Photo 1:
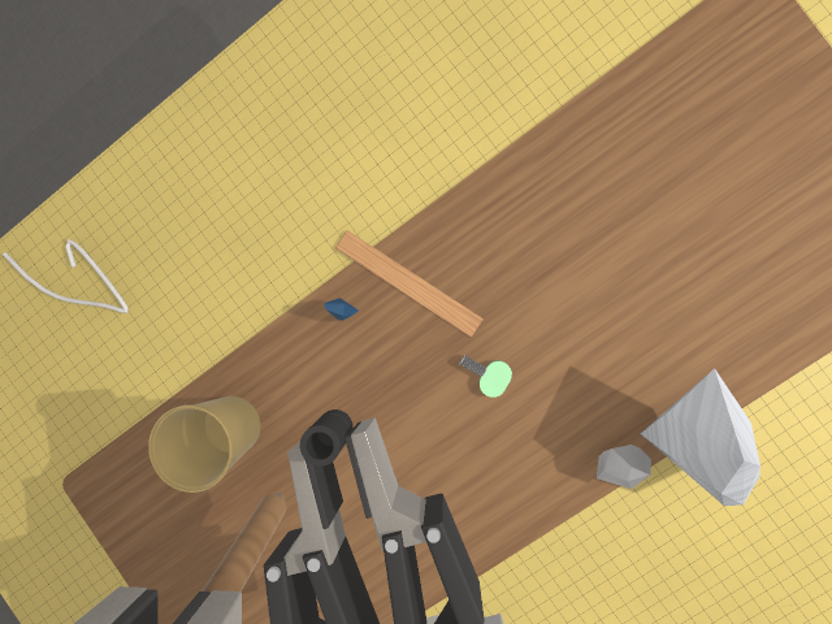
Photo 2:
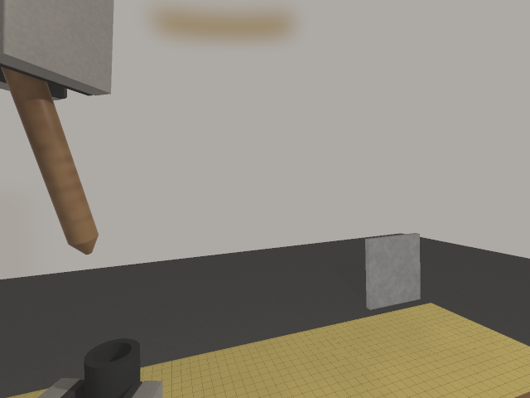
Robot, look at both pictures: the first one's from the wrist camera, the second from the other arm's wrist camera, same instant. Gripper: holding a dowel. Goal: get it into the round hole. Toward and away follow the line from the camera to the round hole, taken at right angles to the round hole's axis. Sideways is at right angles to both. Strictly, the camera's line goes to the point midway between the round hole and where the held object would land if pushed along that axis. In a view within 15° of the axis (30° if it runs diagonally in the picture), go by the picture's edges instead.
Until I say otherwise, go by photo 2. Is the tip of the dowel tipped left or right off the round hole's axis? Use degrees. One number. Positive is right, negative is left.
14
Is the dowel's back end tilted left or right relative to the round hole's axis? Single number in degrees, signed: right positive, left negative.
-14
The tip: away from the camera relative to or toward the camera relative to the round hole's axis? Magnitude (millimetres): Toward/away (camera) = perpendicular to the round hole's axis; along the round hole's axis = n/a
0 mm
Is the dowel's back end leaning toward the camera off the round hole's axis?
yes
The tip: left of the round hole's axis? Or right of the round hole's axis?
left
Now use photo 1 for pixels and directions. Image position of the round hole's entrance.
(319, 445)
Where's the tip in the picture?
(280, 494)
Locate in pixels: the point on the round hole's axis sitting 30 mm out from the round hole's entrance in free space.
(290, 481)
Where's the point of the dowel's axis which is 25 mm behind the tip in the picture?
(233, 572)
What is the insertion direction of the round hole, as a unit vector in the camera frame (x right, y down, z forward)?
[0.05, -0.02, 1.00]
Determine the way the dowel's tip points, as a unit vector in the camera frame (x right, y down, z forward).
[0.12, -0.28, 0.95]
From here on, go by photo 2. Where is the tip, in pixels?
(88, 253)
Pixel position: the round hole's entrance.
(113, 351)
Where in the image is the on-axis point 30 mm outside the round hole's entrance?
(111, 247)
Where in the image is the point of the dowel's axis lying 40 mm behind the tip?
(32, 95)
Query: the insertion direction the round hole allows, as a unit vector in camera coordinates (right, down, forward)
[-0.01, 1.00, 0.05]
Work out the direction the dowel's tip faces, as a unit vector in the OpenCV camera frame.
[0.14, 0.95, 0.28]
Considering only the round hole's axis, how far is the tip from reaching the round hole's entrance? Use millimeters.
29 mm
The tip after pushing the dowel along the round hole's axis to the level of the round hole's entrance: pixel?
(91, 358)
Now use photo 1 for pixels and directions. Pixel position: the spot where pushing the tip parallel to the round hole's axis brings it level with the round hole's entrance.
(310, 458)
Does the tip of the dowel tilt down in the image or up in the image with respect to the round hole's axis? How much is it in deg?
up, 16 deg
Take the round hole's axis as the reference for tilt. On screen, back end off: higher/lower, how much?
Lower, 16°
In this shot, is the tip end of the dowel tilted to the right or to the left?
It's tilted to the right.
